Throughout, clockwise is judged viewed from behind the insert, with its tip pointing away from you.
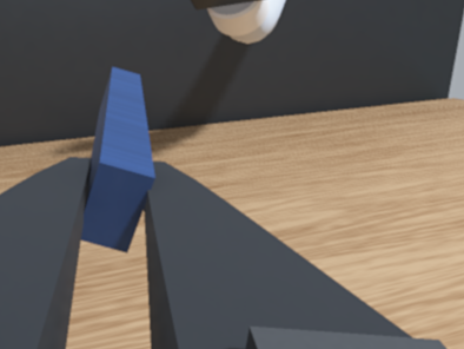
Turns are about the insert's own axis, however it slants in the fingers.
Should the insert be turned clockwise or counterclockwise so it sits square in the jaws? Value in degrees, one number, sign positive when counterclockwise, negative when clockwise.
14.2
